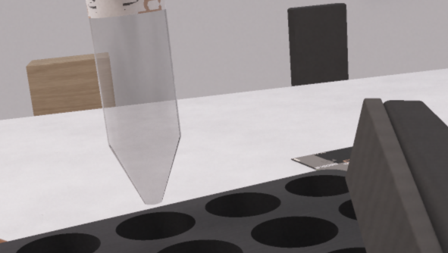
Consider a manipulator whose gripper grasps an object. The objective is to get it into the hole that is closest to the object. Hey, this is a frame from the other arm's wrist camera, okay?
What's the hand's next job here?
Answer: It's lined up and straight, so push it straight in.
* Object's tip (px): [153, 201]
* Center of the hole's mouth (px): [155, 225]
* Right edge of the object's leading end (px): [162, 200]
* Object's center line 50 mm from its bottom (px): [127, 14]
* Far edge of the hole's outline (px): [154, 212]
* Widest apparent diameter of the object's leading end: 18 px
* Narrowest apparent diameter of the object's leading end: 6 px
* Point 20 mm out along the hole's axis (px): [147, 154]
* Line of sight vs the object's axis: 71°
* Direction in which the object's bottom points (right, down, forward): [0.11, 0.95, 0.29]
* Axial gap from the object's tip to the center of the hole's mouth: 6.7 mm
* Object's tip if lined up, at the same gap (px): [152, 202]
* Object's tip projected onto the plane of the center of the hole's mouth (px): [155, 225]
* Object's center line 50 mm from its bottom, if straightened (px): [131, 13]
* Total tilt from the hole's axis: 1°
